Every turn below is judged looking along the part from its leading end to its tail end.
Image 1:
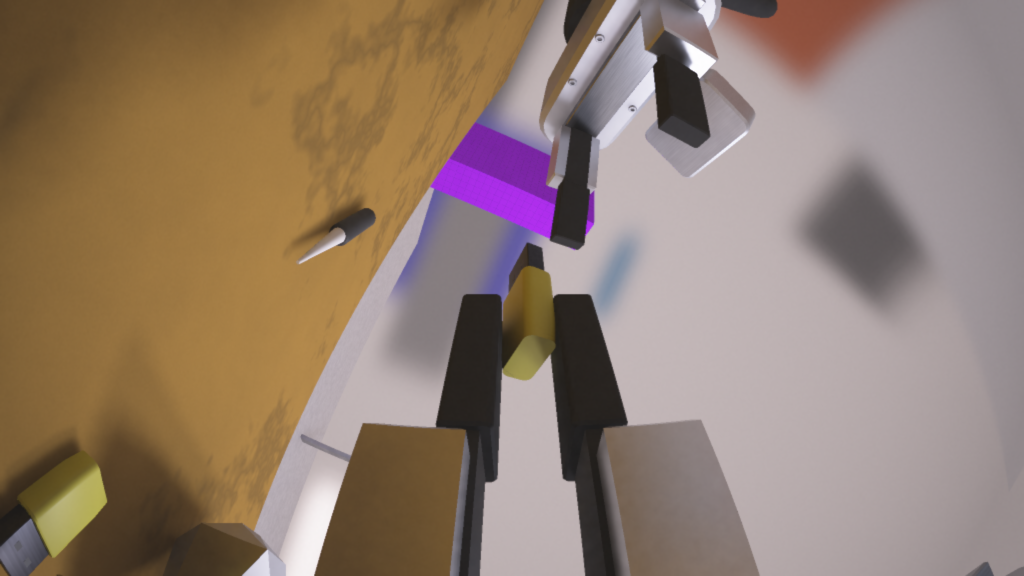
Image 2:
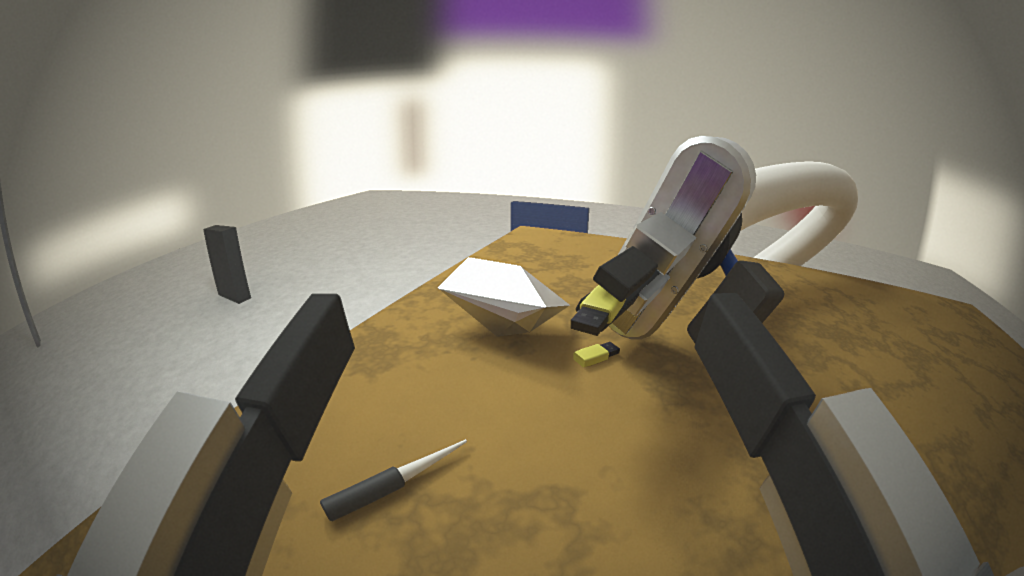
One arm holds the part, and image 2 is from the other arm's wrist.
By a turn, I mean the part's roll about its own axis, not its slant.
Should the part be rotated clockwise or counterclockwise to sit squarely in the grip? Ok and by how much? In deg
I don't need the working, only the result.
24° clockwise
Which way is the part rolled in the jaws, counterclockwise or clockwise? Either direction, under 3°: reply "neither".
Counterclockwise
